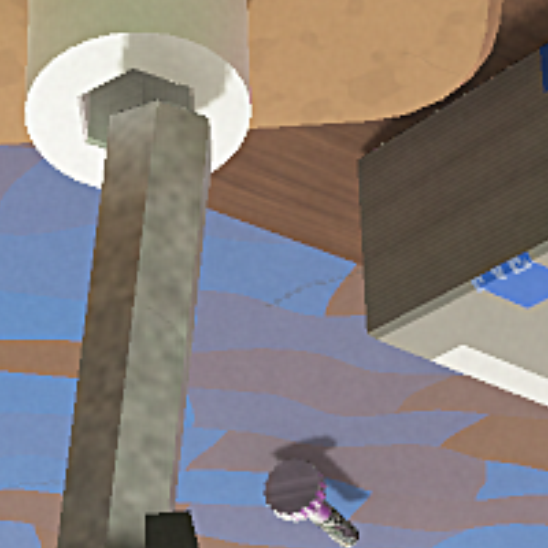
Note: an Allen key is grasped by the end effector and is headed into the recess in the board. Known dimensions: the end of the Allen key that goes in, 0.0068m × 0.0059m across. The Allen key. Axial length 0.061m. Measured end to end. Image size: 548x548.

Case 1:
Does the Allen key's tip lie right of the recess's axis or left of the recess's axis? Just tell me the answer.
right
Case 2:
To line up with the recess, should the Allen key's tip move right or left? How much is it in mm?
left, 1 mm
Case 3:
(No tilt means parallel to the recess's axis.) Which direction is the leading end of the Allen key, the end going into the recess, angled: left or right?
right
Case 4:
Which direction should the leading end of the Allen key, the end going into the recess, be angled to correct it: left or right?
left
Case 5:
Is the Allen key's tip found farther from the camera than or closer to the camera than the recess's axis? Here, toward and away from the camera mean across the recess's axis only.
closer
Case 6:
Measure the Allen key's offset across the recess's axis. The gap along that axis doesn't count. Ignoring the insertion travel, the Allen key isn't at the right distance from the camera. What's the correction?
Move it farther from the camera.
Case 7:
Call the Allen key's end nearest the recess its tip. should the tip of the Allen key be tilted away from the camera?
yes
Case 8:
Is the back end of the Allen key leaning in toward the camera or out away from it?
away
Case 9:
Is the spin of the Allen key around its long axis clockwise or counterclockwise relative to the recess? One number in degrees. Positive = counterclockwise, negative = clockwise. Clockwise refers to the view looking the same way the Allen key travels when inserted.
0
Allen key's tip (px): (162, 127)
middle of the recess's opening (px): (137, 116)
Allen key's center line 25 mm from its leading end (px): (118, 514)
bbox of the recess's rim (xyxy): [82, 74, 192, 156]
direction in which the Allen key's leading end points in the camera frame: [0.11, -0.95, 0.29]
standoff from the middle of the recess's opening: 2 mm
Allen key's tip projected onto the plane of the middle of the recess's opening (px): (162, 106)
